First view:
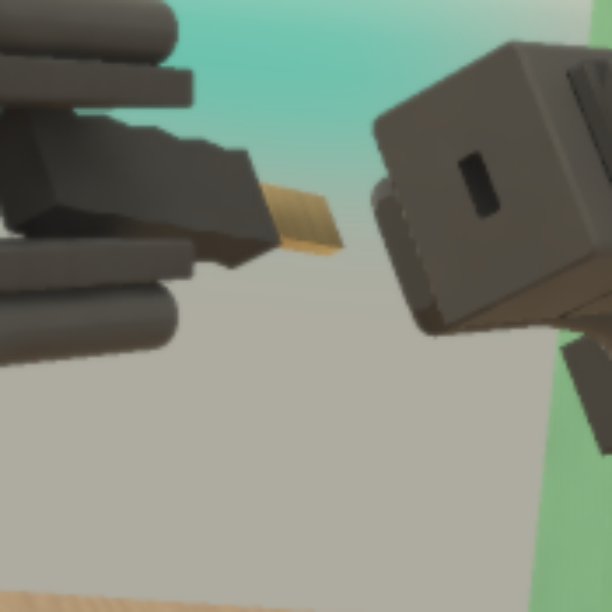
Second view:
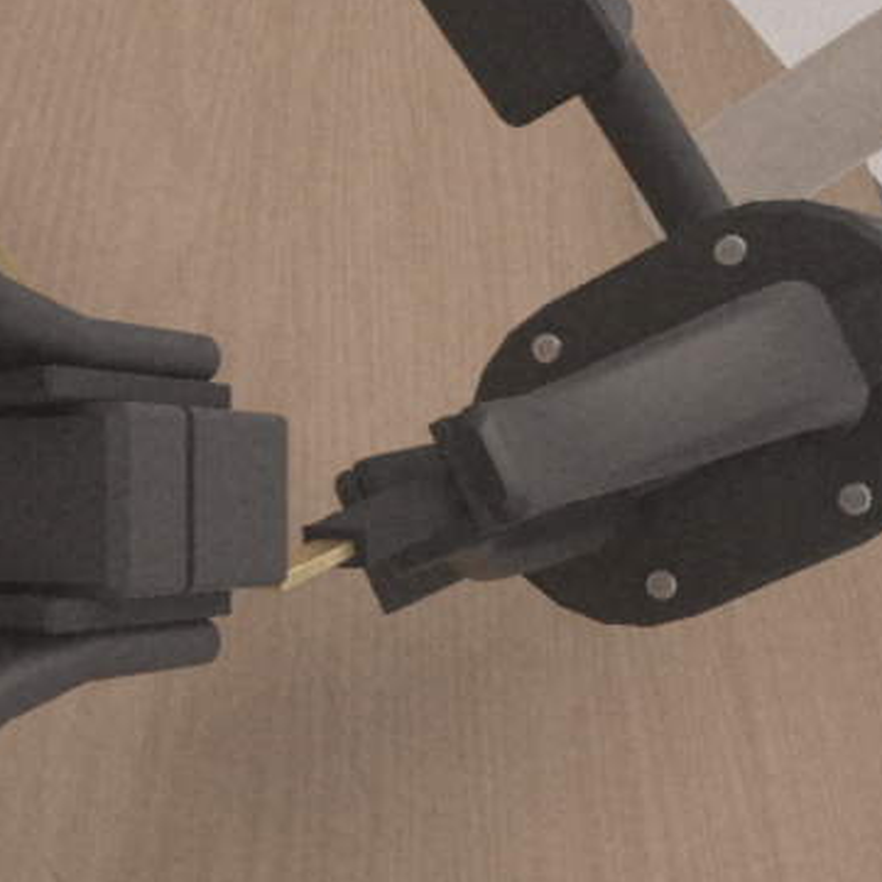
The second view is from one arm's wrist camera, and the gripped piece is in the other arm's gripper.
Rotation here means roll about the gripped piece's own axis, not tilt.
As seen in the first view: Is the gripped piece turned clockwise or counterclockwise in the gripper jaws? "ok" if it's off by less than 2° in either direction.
Counterclockwise
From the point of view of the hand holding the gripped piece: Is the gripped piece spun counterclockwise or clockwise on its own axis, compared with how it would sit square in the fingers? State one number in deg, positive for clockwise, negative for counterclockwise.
-25
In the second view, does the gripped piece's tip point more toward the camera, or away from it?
Toward
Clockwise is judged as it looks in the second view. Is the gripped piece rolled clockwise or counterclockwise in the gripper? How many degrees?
Clockwise, 25°
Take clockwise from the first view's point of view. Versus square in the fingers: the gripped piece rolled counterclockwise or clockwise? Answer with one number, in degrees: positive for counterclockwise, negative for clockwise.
25
